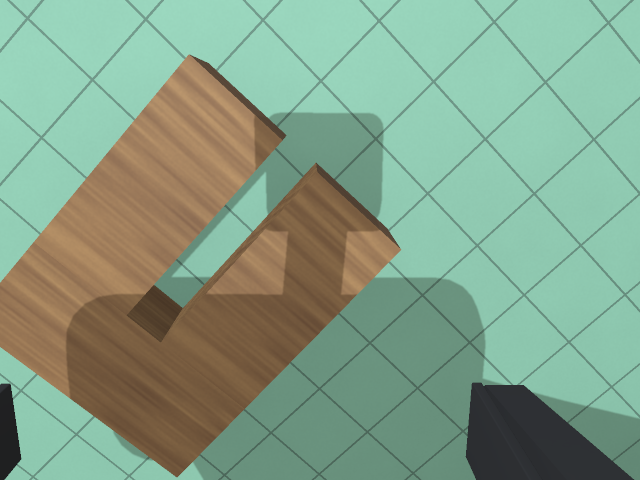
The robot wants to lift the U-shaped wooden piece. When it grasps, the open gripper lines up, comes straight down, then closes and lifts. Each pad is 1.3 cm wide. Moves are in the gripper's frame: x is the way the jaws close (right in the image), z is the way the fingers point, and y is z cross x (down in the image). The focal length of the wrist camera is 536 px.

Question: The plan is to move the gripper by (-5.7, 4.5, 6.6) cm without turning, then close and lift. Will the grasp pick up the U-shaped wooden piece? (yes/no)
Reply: no
